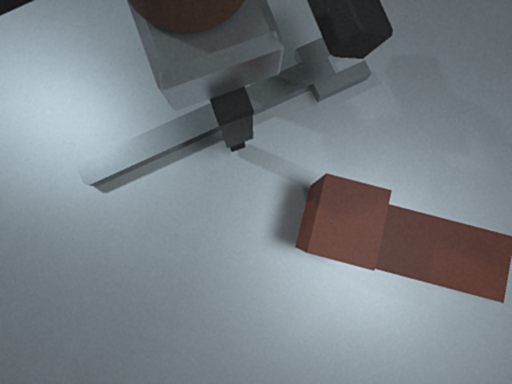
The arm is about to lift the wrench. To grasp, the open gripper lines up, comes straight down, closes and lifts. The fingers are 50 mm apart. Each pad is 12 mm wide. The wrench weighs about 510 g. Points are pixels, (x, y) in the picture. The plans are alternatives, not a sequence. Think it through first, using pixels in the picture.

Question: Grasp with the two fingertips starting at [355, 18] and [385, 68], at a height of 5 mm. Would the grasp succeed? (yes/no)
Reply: Way in: clear.
Between the pads: nothing. They close 8 mm to the side of it.
Answer: no

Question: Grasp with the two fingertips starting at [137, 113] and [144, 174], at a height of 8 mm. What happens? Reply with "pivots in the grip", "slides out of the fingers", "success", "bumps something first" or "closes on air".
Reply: Way in: clear.
The fingers overlap it by 4 mm from their tips.
Width at the pads: 23 mm
Once gripped, the pads press on it about 15° from head-on.
Weight: about 510 g
Center of mass: [236, 107], 83 mm horizontally from the middle of where it's gripped
That's more twist than the pads can resist.
Answer: pivots in the grip

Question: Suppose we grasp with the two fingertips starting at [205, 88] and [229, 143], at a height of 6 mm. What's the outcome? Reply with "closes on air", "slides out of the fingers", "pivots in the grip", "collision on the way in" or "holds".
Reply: Way in: clear.
The fingers overlap it by 5 mm from their tips.
Width at the pads: 19 mm
Once gripped, the pads press on it head-on.
Weight: about 510 g
Center of mass: [236, 107], 16 mm horizontally from the middle of where it's gripped
The pads can hold that.
Answer: holds

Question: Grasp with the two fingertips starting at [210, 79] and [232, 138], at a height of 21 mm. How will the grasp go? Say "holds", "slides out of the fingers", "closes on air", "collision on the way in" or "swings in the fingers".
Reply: Way in: clear.
Between the pads: nothing. They close 10 mm short of it.
Answer: closes on air
